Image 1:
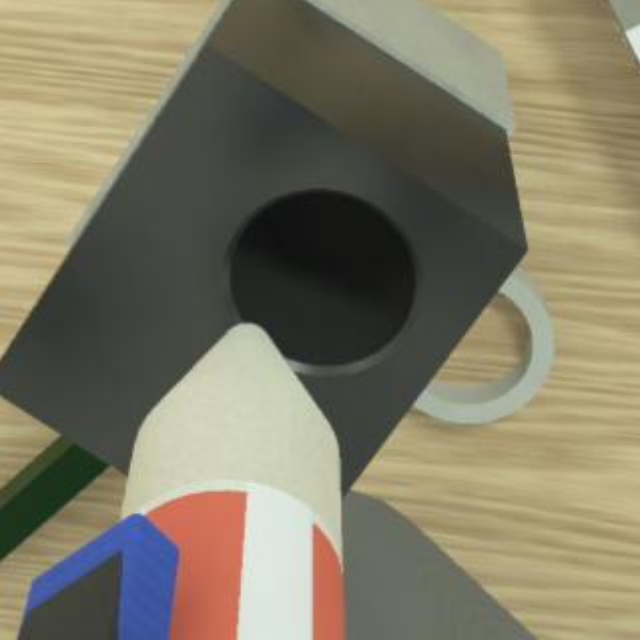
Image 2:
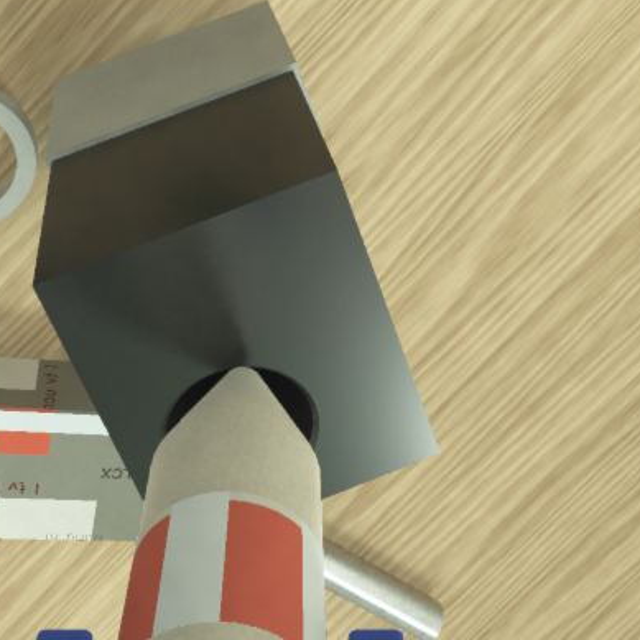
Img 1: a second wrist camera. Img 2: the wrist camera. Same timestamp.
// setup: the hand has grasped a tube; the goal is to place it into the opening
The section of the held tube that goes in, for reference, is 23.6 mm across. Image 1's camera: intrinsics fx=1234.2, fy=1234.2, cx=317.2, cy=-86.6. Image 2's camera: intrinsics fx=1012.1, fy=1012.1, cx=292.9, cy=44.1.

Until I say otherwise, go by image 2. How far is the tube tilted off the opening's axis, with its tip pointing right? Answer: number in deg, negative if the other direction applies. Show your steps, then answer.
Tip at (242, 382)
30 mm back along its center line: (231, 527)
If it were straight, that would be at (267, 528)
The difference has a component of 35.3 px left
At about 7.74 px/mm, that's 35.3 / 7.74 = 4.6 mm
Its back end leans asin(4.6 / 30) = 9° that way, so its tip points right
Answer: +9
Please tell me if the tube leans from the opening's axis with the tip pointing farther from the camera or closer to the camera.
Farther
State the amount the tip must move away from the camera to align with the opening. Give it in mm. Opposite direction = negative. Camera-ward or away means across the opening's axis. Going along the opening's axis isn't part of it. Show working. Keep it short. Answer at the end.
Image 2: tip at (242, 382), opening at (240, 433)
Image 1: tip at (246, 342), opening at (321, 283)
Let g be the gap along the axis, d the offset away from image 2's camera, and s the offset to the right in image 2
s ≈ 1.6 mm
In image 2 it looks -7.4 mm out along the axis: 0.65 g + 0.76 d - 0.01 s = -7.4
In image 1 it looks 8.9 mm out along the axis: 0.46 g - 0.72 d - 0.52 s = 8.9
Solving: g = 2.5 mm, d = -11.9 mm
Answer: +11.9
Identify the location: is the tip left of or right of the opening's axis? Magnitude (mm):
1.6 mm right
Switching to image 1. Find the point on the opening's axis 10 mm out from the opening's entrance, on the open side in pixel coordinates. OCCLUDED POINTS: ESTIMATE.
(315, 322)
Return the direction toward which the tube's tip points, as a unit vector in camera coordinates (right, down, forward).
[0.00, -0.31, 0.95]
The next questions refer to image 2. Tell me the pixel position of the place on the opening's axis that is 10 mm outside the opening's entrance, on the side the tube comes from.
(247, 477)
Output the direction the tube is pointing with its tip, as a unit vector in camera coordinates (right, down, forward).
[0.00, -0.31, 0.95]
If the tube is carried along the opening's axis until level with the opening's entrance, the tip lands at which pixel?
(240, 372)
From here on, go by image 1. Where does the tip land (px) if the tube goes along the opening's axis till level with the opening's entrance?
(249, 332)
